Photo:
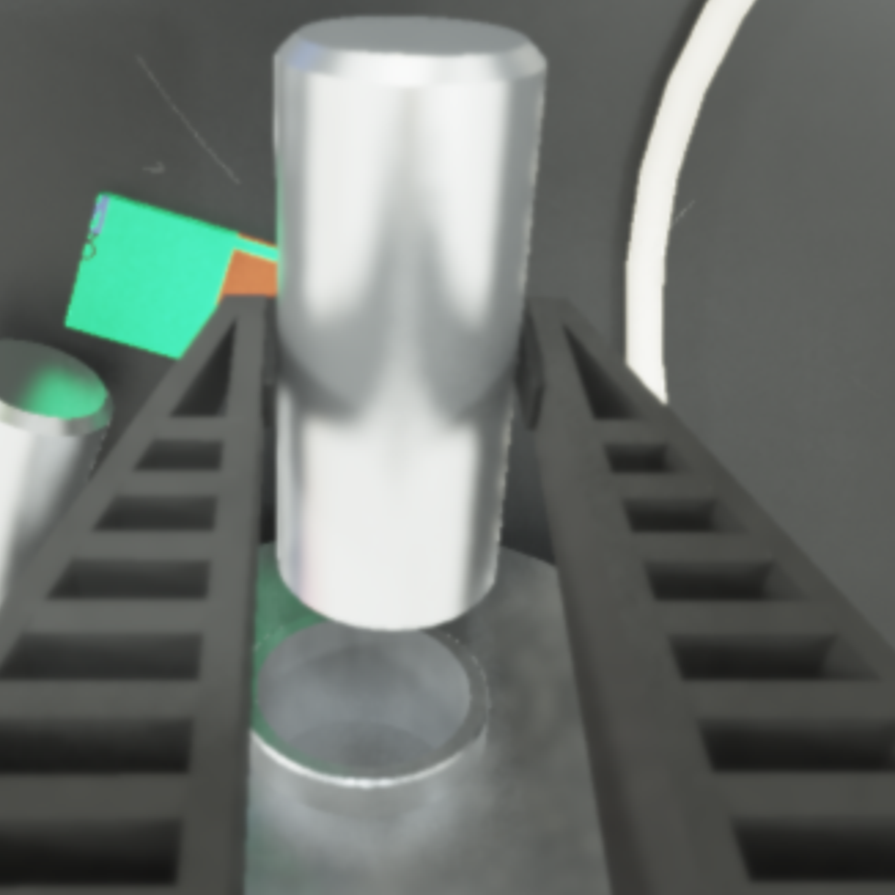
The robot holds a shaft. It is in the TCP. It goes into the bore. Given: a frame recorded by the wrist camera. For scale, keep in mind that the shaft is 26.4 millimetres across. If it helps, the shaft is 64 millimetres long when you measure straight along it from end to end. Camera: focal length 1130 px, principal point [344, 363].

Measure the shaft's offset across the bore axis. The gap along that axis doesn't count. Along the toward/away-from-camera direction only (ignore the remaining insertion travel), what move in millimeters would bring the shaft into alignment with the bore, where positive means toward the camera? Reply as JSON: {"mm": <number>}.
{"mm": -5.4}
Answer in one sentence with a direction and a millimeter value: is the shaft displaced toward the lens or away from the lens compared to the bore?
It is displaced 5.4 mm toward the lens.
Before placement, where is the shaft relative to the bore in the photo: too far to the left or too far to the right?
It's too far to the right.
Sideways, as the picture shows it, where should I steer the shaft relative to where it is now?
Further left
